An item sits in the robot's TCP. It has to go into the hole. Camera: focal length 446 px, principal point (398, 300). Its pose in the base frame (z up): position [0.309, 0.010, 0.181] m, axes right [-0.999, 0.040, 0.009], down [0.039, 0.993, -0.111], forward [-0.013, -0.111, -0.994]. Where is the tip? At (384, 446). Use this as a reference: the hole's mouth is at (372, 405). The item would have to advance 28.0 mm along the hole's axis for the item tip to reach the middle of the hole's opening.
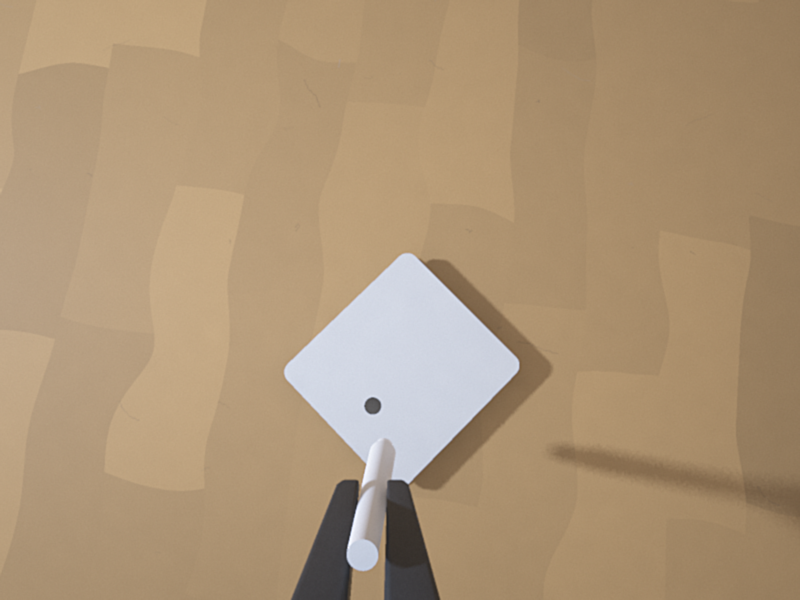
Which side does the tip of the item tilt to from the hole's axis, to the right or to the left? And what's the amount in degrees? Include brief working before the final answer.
Tip at (384, 446)
50 mm back along its center line: (369, 521)
If it were straight, that would be at (378, 495)
The difference has a component of 9.7 px to the left
At about 4.59 px/mm, that's 9.7 / 4.59 = 2.1 mm
Its rear end leans asin(2.1 / 50) = 2° that way, so its tip points to the right
=> 2 deg right
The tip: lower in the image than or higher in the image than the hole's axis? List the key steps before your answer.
Tip at (384, 446), hole at (372, 405)
Gap along the axis ≈ 28.0 mm
Pushed straight in, it lands at (385, 431)
Its miss has a component of 25.6 px toward the bottom of the picture
Scale that way ≈ 2.6 px/mm
Offset = 25.6 / 2.6 = 9.8 mm
=> Lower
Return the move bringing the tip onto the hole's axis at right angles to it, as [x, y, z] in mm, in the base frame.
[4.7, -10.0, 0.0]
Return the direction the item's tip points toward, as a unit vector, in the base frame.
[-0.05, -0.11, -0.99]
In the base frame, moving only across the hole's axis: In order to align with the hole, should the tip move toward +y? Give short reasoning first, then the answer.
Move to the right ≈ -5.1 mm, along [-1.00, 0.04, 0.00]
Move toward the bottom of the picture ≈ -9.8 mm, along [0.04, 1.00, 0.00]
y: -5.1 × 0.04 + -9.8 × 1.0 = -10.0 mm
=> No
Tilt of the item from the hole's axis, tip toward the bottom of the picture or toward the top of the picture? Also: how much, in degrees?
6 deg up
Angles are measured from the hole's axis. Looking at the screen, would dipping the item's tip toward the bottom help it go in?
Yes
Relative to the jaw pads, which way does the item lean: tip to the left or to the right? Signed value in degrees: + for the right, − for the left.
2
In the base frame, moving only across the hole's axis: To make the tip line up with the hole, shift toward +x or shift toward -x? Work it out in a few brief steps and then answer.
Move to the right ≈ -5.1 mm, along [-1.00, 0.04, 0.00]
Move toward the bottom of the picture ≈ -9.8 mm, along [0.04, 1.00, 0.00]
x: -5.1 × -1.0 + -9.8 × 0.04 = 4.7 mm
=> +x
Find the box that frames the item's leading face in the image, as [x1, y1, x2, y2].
[375, 437, 393, 455]
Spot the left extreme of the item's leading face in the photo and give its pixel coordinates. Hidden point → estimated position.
(375, 446)
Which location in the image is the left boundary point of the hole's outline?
(364, 405)
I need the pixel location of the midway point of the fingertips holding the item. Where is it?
(373, 484)
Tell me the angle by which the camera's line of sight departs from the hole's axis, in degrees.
7
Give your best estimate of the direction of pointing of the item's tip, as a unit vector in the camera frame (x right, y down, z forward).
[0.03, 0.00, 1.00]
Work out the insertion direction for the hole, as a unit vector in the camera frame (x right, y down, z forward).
[-0.01, 0.11, 0.99]
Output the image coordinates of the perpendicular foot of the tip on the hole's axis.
(368, 416)
